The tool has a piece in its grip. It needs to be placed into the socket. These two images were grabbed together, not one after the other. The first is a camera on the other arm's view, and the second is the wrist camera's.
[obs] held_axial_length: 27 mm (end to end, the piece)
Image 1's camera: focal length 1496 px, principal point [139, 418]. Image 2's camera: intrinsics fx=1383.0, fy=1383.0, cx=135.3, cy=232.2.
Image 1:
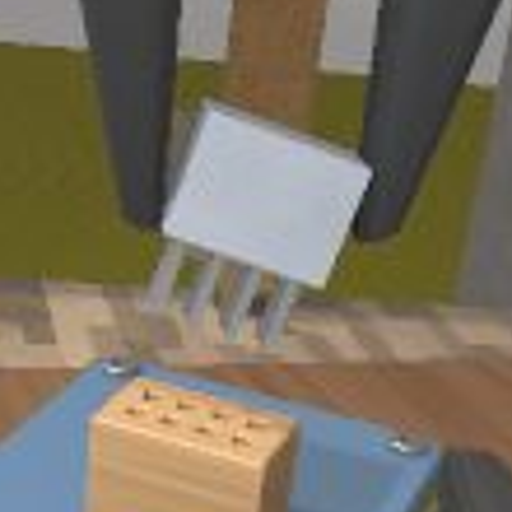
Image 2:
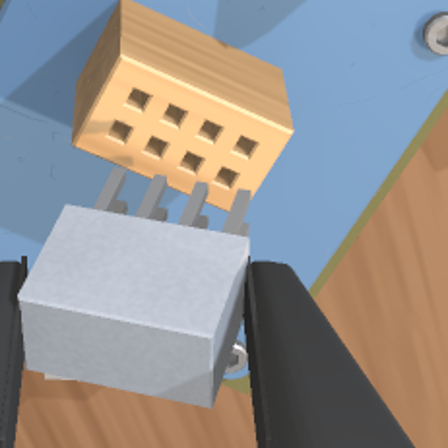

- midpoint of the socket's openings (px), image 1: [197, 417]
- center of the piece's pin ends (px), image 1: [208, 325]
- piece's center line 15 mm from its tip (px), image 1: [251, 218]
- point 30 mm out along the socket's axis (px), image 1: [216, 204]
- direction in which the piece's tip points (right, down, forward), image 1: [-0.35, 0.88, 0.31]
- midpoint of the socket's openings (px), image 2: [182, 140]
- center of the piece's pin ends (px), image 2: [181, 200]
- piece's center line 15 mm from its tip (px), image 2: [145, 282]
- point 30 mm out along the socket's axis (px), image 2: [190, 274]
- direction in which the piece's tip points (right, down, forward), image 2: [0.29, -0.63, 0.72]
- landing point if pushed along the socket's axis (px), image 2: [178, 146]
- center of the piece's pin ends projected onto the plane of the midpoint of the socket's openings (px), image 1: [199, 414]
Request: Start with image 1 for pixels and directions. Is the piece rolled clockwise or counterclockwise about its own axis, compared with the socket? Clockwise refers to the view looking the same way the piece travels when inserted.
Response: counterclockwise
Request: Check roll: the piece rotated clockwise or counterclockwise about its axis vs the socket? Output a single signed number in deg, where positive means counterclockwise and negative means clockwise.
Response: 26
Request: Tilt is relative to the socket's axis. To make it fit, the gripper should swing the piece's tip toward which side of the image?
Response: Right
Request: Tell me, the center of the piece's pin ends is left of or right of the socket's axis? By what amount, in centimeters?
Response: 0.03 cm right
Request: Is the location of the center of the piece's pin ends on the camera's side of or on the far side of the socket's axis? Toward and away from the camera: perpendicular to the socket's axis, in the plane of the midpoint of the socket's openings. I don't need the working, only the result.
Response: far side
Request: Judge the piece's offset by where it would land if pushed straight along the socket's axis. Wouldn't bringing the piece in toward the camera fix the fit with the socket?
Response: Yes
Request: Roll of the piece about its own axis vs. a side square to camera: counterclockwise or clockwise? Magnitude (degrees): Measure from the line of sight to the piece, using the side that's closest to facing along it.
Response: 11 degrees counterclockwise
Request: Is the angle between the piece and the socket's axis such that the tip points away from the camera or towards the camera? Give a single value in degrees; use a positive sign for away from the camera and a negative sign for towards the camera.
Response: -10
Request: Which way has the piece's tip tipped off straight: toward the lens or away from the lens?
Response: Toward the lens, by 10°.
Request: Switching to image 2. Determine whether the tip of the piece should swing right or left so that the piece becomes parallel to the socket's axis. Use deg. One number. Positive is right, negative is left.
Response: -17
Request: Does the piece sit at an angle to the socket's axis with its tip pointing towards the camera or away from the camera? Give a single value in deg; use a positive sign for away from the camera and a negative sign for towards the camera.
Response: -7
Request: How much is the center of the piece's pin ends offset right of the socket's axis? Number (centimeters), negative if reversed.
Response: -0.05
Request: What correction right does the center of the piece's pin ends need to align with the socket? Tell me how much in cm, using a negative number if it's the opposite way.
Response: 0.05
